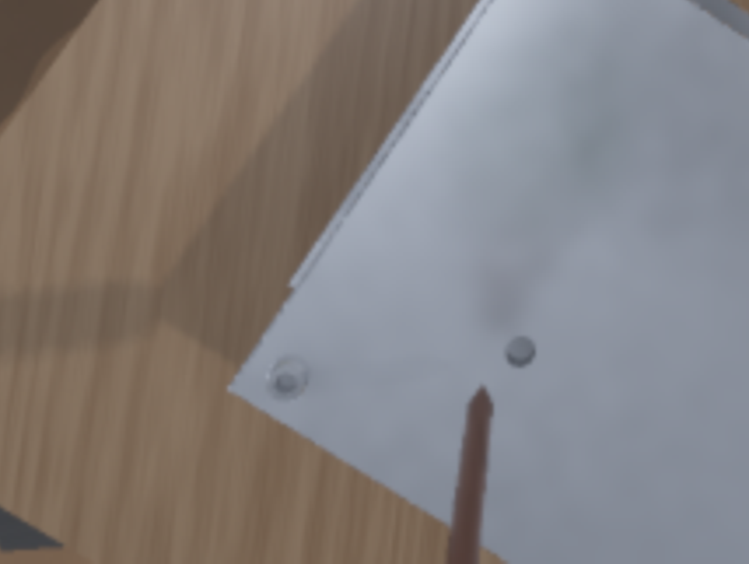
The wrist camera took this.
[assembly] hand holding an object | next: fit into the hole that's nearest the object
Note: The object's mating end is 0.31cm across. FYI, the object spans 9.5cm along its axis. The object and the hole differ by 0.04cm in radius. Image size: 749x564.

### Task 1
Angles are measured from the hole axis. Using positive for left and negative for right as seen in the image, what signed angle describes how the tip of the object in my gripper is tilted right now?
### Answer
2°
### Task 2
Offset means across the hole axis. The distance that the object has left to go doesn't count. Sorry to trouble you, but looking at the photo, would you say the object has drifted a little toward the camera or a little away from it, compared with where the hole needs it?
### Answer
away
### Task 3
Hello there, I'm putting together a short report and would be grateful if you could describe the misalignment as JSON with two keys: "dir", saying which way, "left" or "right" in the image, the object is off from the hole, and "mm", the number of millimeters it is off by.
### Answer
{"dir": "left", "mm": 4.0}
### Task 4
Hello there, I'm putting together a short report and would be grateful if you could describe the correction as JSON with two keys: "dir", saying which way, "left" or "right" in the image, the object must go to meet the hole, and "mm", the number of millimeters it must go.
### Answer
{"dir": "right", "mm": 4.0}
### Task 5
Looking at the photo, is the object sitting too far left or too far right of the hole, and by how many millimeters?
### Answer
Too far left, 4.0 mm
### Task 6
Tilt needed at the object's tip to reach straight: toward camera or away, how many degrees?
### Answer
Toward, 5°
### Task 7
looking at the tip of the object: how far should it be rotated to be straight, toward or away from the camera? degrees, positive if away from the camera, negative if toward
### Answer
-5°
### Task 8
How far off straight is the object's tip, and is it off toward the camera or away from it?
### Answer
5°, away from the camera
